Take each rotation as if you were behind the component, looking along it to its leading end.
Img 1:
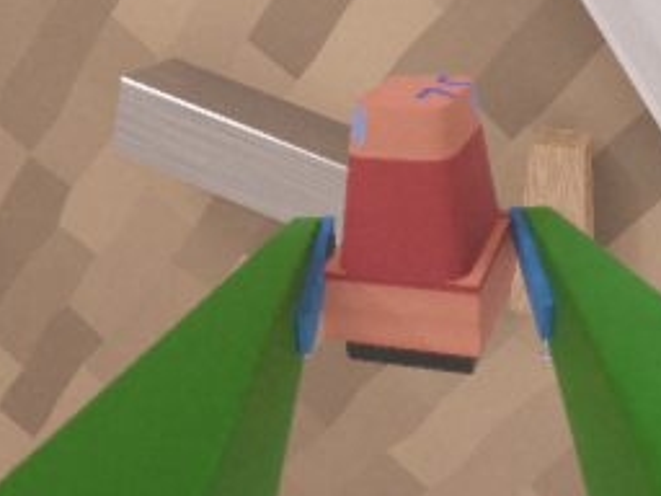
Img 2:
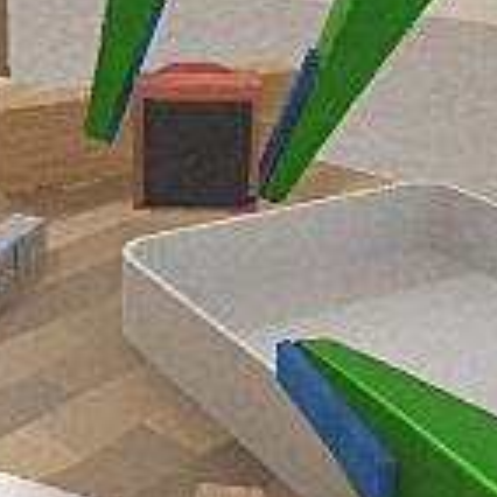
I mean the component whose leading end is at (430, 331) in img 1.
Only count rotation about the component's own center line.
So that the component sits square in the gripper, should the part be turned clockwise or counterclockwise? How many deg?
Counterclockwise, 19°

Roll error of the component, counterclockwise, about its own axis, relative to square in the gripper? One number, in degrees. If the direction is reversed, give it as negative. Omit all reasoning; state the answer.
-19
